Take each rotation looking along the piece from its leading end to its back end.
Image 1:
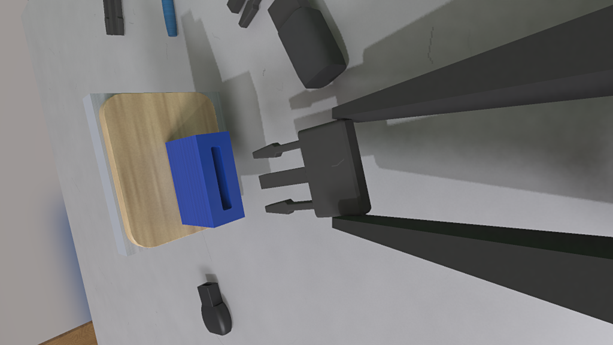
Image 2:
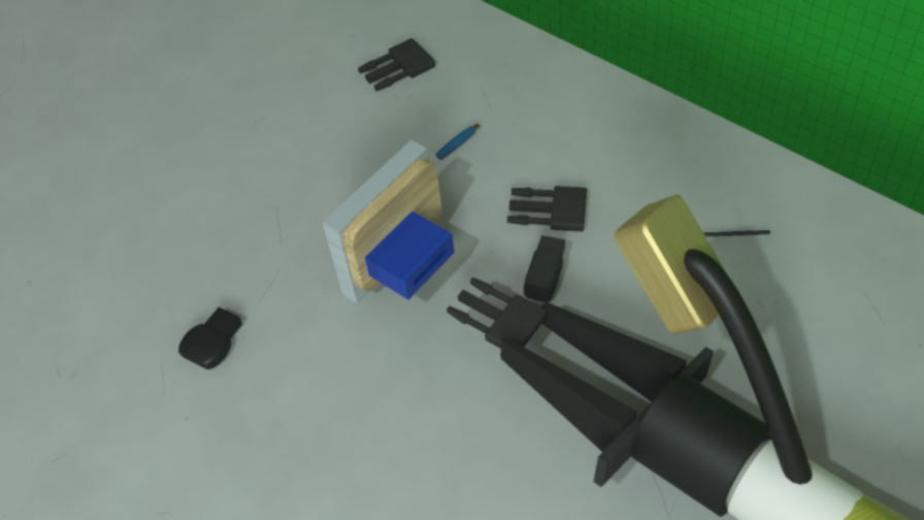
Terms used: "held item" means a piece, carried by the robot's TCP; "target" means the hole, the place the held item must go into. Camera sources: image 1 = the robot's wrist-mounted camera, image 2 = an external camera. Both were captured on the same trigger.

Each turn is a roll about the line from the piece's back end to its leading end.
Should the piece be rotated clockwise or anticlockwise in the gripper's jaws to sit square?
anticlockwise
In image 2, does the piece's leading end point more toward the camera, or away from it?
away
